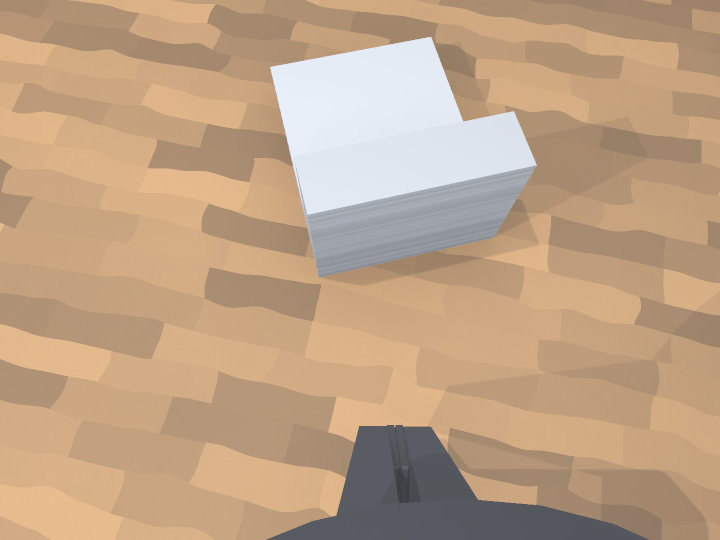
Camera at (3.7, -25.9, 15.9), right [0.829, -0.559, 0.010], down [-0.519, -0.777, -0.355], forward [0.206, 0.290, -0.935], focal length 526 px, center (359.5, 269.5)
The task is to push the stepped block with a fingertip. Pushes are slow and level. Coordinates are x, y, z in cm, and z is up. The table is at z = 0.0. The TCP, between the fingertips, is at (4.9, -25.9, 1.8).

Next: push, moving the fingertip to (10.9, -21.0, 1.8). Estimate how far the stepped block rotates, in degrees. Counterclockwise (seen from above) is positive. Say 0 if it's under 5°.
17
